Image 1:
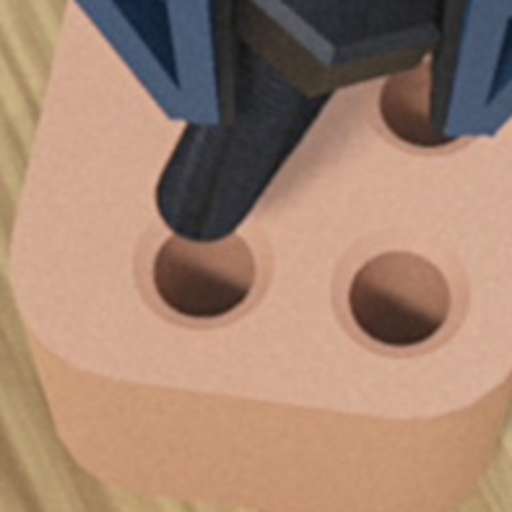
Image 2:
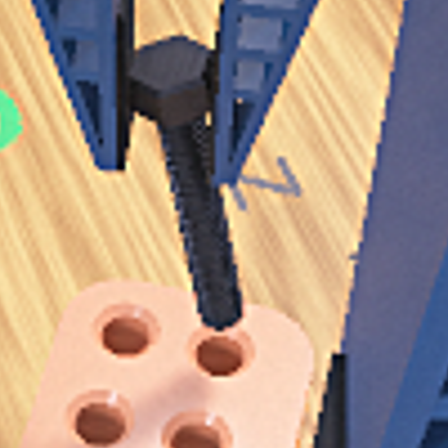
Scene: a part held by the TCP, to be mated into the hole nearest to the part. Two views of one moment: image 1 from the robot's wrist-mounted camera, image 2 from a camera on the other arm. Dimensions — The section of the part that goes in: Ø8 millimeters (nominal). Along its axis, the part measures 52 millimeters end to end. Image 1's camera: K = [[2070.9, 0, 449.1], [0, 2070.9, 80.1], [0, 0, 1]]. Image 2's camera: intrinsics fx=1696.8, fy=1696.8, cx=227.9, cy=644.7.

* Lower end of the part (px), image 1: [201, 198]
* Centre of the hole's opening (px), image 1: [203, 263]
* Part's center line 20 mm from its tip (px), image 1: [248, 120]
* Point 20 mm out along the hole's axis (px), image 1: [195, 166]
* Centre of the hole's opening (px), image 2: [220, 350]
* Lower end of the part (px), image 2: [222, 315]
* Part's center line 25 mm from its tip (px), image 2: [198, 202]
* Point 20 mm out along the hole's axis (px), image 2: [226, 278]
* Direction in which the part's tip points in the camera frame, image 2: [0.15, 0.55, 0.82]
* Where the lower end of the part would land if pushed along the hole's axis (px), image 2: [219, 355]
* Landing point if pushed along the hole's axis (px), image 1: [205, 252]

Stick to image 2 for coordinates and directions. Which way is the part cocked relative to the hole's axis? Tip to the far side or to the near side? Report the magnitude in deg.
Near side, 7 deg

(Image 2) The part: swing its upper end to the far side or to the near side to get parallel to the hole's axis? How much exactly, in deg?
Near side, 7 deg

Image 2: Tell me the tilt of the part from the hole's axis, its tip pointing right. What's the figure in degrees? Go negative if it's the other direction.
12

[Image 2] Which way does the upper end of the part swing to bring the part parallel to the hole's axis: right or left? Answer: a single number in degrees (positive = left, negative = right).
-12

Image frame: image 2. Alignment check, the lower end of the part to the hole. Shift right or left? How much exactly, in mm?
Right, 0.2 mm

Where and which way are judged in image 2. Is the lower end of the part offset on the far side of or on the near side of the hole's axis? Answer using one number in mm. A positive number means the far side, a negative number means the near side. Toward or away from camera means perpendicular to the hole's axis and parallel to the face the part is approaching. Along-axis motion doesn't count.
-1.0
